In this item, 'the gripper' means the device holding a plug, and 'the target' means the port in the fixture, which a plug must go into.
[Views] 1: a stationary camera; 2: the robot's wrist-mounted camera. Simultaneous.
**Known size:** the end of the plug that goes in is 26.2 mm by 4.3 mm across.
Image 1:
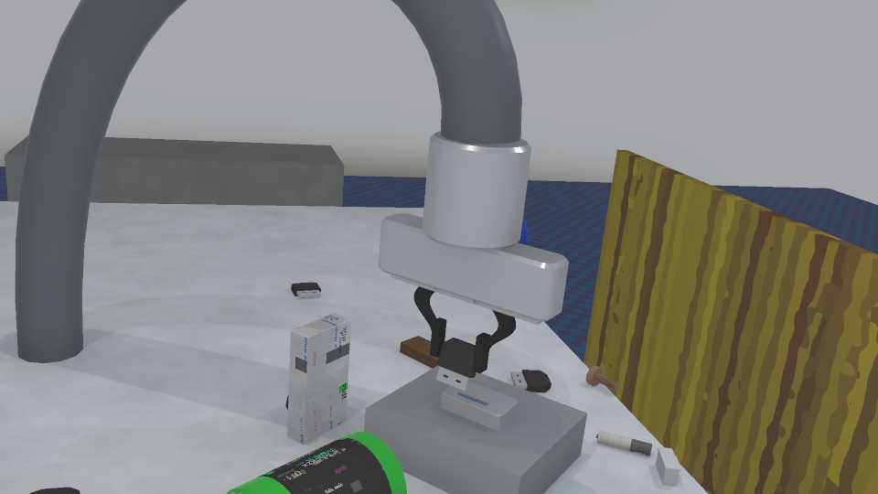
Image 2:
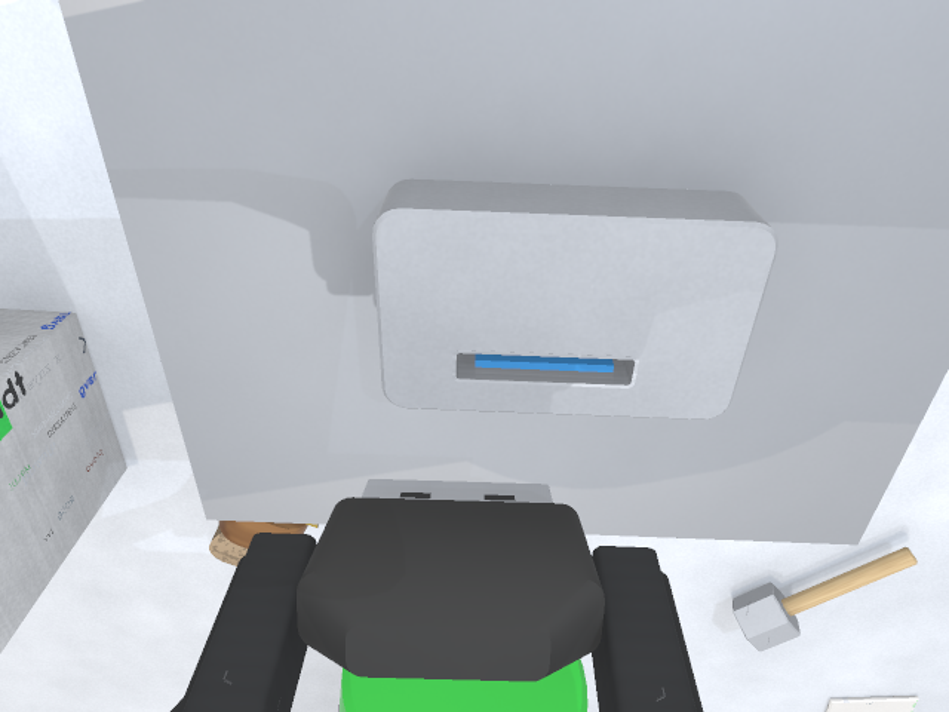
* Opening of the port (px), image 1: (472, 399)
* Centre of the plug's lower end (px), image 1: (451, 385)
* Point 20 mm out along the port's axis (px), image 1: (475, 375)
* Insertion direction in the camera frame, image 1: [-0.09, 0.95, 0.30]
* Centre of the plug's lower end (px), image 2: (458, 494)
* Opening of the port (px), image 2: (544, 369)
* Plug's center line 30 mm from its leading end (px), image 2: (450, 622)
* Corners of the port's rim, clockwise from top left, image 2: (456, 352), (635, 359), (630, 385), (456, 378)
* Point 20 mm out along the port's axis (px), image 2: (554, 459)
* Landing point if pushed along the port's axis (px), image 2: (462, 437)
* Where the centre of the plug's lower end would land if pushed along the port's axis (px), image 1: (449, 400)
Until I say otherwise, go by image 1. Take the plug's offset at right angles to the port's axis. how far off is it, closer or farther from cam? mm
closer, 6.2 mm
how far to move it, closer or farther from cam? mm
farther, 6.2 mm
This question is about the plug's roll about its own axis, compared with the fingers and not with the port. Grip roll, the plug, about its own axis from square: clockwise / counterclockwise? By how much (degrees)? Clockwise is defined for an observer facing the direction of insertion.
0 degrees
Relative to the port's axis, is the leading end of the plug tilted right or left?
Left
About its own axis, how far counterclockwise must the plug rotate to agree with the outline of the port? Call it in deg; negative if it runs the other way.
0
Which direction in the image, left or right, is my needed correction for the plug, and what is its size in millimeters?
Right, 17.4 mm
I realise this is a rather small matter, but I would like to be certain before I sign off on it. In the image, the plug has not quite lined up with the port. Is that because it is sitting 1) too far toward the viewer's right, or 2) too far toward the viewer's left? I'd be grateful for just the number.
2
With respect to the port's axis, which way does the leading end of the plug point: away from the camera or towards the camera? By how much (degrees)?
Towards, 17 degrees
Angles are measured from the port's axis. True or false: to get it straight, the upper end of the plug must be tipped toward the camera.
True
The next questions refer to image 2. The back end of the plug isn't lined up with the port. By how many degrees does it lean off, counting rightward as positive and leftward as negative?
+2°
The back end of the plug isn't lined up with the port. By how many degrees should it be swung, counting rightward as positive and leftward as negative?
-2°
